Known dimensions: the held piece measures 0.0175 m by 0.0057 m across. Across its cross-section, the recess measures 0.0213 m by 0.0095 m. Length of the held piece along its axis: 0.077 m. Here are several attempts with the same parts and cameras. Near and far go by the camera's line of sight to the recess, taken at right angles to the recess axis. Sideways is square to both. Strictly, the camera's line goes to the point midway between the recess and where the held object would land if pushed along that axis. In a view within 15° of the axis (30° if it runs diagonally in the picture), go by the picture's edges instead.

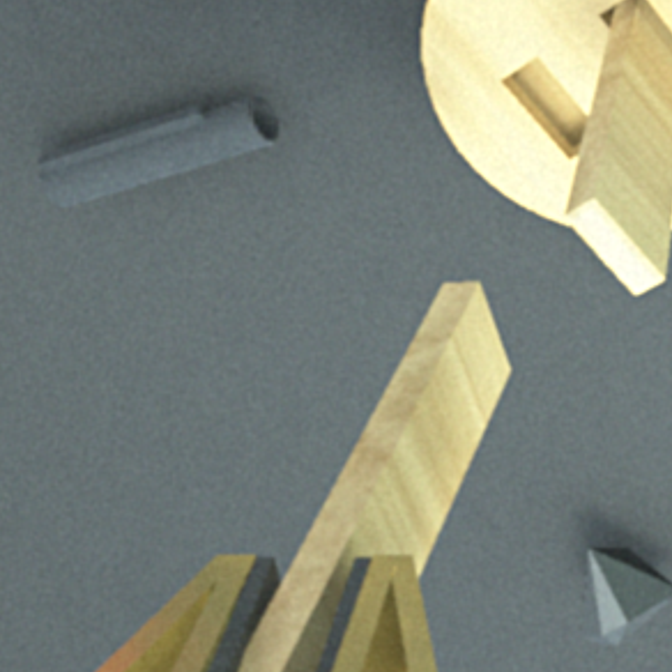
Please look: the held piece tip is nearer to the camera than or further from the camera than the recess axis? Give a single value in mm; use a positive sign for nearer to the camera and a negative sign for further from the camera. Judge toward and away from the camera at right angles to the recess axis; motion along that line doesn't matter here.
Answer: +1

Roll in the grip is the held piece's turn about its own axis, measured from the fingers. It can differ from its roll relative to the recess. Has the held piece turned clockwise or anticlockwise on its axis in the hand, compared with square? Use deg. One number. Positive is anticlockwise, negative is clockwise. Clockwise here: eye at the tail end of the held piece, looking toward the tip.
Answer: +10

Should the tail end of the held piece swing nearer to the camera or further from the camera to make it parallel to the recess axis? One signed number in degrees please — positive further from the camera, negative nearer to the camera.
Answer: -3

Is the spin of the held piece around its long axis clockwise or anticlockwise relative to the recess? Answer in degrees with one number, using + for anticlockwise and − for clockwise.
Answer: -25

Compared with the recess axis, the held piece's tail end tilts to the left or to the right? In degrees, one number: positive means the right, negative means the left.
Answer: -6

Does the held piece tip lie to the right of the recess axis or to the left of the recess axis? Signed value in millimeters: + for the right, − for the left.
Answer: -2
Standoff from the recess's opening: 68 mm

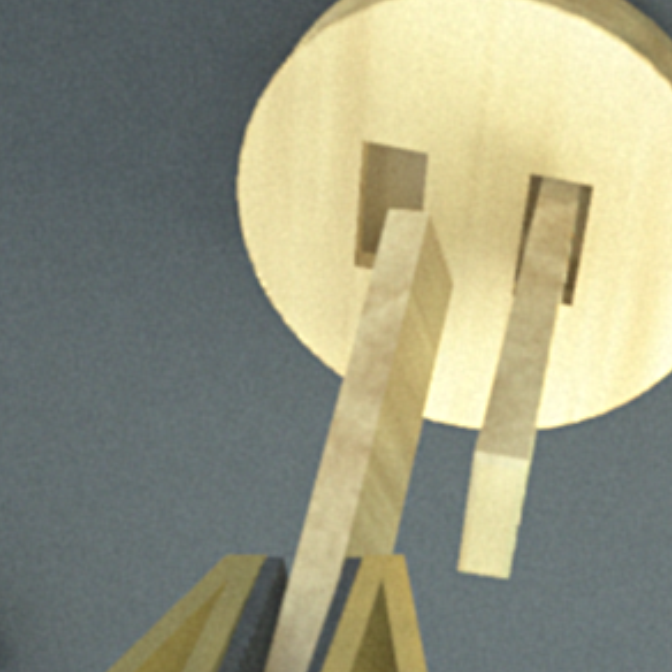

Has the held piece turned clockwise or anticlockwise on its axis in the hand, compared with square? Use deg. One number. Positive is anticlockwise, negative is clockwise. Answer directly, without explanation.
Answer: +1

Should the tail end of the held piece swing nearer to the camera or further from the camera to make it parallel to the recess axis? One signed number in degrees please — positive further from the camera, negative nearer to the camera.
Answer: -25

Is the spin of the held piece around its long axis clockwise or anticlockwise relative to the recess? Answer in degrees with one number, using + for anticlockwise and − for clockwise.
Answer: +12

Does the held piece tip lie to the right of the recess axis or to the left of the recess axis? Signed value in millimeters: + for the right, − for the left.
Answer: +6
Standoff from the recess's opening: 7 mm

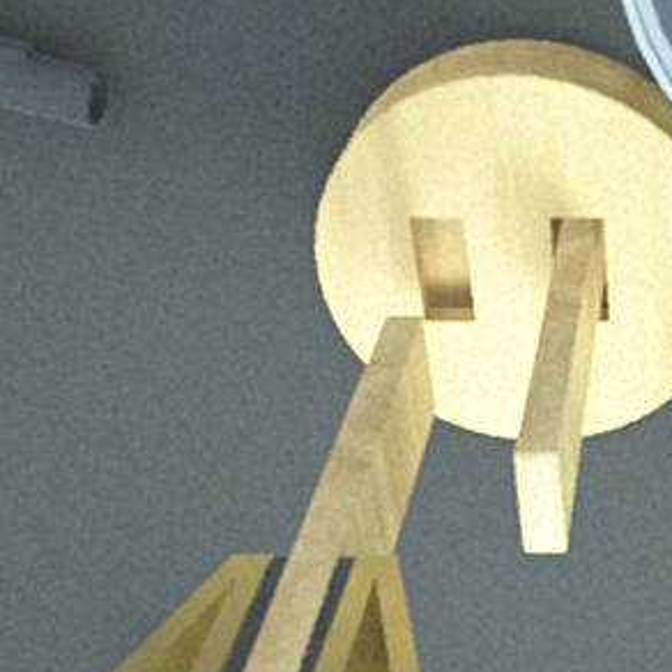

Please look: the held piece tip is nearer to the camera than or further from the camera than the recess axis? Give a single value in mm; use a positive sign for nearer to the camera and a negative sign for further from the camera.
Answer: 0

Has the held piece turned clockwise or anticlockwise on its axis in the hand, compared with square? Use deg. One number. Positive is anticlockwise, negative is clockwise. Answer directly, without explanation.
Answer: 0

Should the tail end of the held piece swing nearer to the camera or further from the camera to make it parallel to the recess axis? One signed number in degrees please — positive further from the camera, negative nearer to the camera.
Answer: 0

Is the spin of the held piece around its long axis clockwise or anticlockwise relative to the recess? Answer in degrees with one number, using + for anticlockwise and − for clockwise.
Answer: 0

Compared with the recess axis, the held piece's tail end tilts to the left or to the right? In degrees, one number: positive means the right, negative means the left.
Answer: 0

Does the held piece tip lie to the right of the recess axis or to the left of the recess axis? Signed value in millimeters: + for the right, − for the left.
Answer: 0
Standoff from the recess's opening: 29 mm

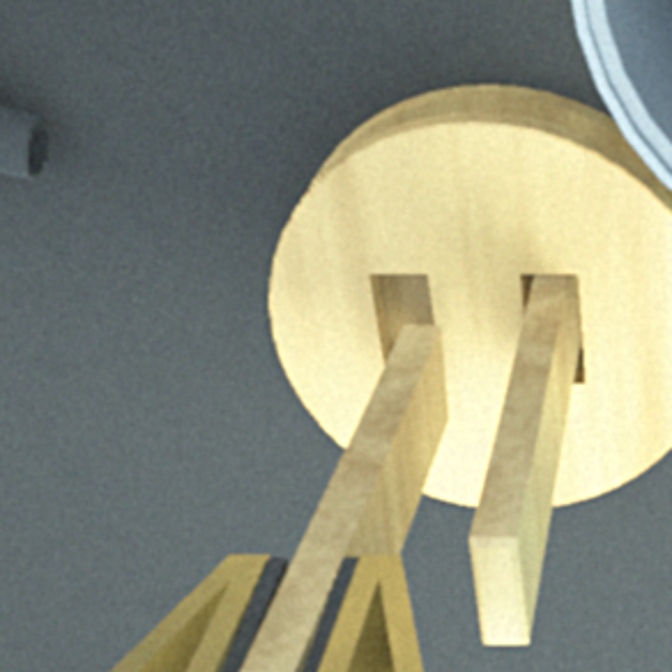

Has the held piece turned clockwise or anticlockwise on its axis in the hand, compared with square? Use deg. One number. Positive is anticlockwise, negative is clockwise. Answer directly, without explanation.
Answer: -2

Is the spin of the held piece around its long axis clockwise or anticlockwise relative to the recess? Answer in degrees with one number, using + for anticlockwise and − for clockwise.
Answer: -2

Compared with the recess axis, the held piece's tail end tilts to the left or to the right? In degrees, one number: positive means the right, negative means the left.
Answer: -2

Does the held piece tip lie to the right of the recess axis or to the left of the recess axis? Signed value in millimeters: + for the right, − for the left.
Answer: +5
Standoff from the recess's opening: 9 mm

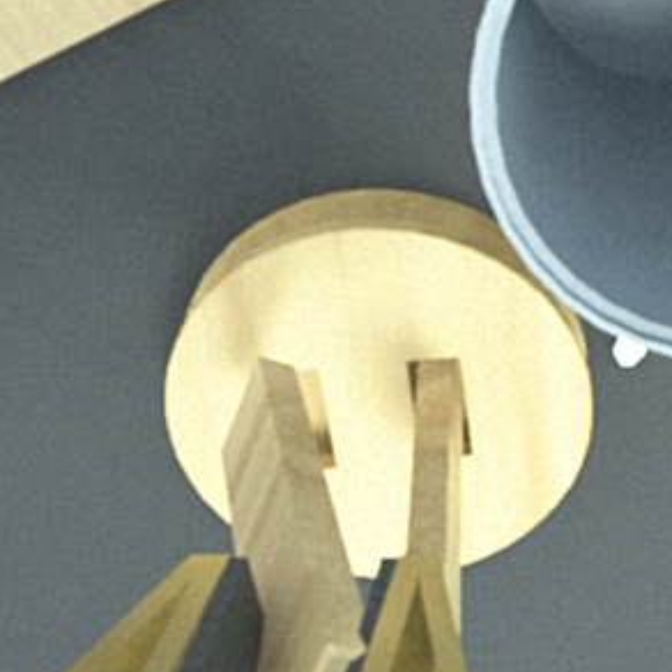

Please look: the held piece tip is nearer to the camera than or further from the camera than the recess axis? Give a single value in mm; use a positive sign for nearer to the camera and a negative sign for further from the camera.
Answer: +13

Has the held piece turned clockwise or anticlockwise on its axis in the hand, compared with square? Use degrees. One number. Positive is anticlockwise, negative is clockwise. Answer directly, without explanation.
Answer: -28

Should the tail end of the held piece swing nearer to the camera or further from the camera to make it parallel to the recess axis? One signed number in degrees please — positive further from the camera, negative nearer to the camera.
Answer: +8

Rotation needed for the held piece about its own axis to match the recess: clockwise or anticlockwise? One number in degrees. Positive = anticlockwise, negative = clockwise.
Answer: +30

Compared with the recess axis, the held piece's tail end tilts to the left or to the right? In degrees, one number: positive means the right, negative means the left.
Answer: +12

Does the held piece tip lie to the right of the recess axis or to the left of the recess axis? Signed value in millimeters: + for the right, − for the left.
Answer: -7
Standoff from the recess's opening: 18 mm

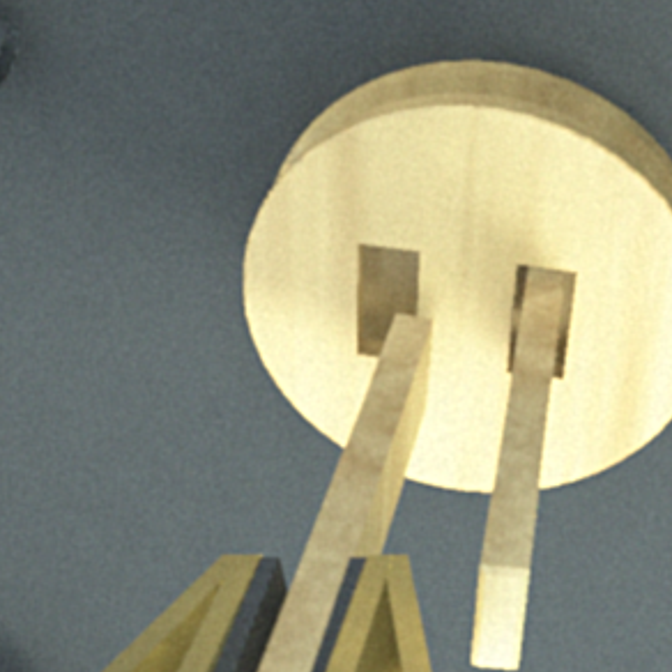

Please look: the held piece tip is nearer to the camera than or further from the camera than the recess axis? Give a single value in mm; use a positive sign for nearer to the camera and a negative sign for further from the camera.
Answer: -6

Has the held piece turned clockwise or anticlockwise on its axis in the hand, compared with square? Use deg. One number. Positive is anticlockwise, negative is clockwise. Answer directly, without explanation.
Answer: -11

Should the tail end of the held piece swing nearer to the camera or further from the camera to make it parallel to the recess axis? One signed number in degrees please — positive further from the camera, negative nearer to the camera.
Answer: +1

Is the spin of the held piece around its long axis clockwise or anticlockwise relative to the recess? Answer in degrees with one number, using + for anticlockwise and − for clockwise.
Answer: -1

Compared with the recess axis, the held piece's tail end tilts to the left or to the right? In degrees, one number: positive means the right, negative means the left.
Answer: -2

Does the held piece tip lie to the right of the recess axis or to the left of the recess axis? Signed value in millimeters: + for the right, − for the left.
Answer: +6
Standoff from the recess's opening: 5 mm

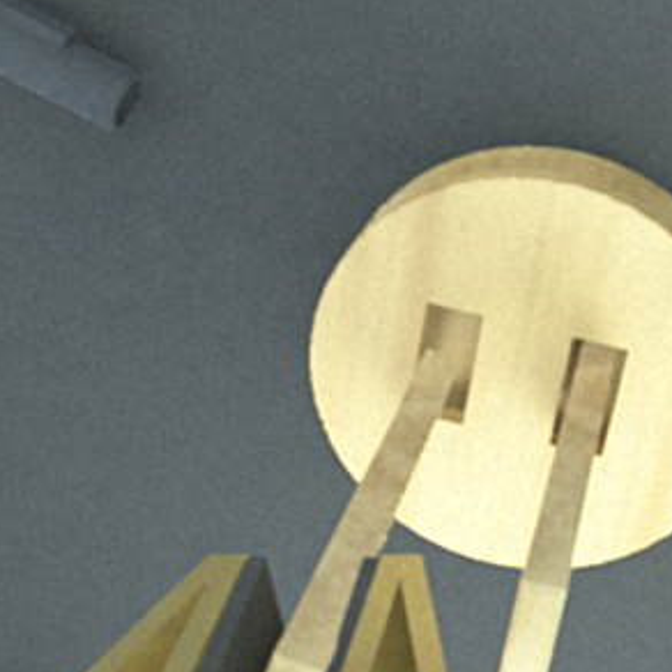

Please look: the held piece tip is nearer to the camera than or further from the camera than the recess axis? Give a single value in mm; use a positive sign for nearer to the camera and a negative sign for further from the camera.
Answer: -2

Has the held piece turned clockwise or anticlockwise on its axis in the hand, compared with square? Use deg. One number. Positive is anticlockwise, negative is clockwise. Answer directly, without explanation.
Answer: -25

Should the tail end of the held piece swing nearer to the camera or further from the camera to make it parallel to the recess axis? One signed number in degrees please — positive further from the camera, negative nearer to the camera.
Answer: 0

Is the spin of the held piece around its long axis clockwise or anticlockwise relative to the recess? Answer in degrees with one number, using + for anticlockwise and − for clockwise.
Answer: -11

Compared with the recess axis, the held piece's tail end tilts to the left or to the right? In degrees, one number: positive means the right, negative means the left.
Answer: 0

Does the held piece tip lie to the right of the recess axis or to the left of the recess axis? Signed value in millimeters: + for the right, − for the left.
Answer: 0
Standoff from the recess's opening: 8 mm

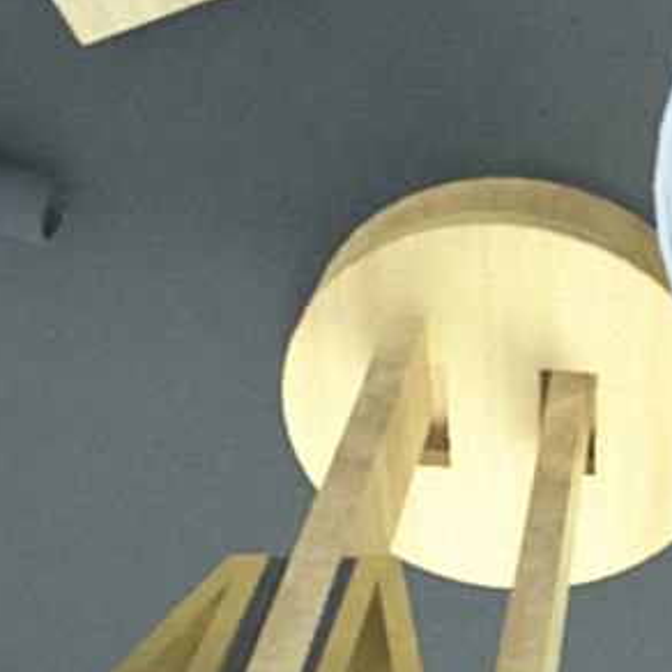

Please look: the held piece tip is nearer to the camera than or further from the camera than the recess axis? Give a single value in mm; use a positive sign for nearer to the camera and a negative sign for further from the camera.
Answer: +10

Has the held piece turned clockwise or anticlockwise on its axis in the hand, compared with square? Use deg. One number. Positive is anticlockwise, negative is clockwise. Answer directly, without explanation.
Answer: -2

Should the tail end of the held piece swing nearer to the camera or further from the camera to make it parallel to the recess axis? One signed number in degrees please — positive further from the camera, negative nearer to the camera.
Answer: 0

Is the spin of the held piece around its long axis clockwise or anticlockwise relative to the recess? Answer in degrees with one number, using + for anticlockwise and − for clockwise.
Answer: +2

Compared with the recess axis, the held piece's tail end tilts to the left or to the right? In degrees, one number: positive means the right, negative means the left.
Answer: 0

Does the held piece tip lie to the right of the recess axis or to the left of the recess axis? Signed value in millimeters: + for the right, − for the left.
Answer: -4
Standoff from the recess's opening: 1 mm
